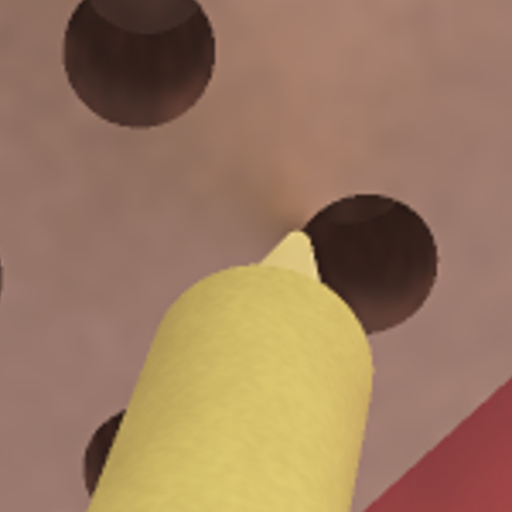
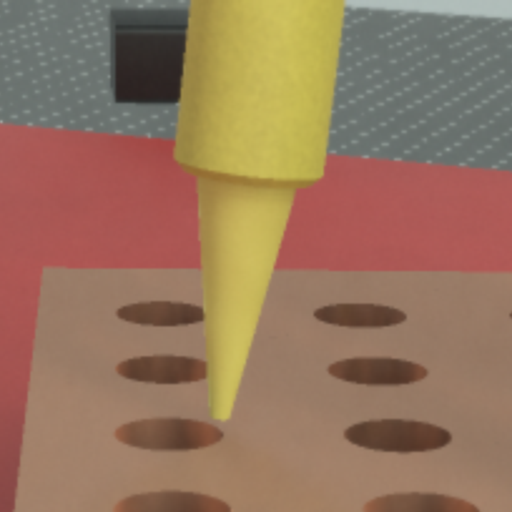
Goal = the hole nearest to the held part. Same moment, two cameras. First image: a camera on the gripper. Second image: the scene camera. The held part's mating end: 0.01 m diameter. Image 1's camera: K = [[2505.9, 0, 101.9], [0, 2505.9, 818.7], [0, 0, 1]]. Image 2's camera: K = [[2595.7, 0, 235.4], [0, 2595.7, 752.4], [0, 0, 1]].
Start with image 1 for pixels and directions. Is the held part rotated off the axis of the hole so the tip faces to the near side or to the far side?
Far side

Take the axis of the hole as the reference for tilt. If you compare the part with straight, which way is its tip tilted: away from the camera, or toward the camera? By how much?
Away from the camera, 2 degrees

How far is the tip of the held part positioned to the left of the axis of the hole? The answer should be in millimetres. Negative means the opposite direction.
5

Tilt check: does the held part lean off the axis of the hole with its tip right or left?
Right

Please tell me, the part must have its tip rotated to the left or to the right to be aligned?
To the left.

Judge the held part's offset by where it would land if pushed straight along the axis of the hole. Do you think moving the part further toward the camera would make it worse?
Yes

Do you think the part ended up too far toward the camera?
Yes
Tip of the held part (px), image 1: [297, 244]
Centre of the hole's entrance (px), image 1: [364, 265]
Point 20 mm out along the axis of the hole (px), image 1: [379, 372]
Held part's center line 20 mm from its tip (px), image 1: [268, 345]
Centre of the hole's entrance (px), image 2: [168, 434]
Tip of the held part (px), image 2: [219, 417]
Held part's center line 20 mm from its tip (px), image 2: [242, 217]
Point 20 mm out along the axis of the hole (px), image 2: [170, 234]
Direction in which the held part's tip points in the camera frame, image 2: [-0.12, 0.93, 0.34]
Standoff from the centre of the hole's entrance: 1 mm
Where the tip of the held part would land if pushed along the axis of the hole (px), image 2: [219, 428]
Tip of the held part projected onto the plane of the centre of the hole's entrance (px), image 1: [296, 238]

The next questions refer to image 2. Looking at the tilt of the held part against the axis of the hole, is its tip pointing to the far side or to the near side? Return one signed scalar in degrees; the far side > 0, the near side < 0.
-4

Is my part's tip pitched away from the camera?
No.

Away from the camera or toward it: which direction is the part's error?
Away from the camera.

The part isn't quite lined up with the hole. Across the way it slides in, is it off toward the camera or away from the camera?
away
